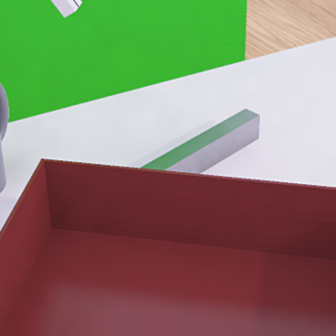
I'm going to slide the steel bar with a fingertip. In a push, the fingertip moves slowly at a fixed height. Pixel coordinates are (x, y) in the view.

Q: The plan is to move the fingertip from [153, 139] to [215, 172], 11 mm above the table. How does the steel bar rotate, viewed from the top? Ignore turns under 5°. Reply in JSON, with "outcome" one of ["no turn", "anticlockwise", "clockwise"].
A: {"outcome": "anticlockwise"}
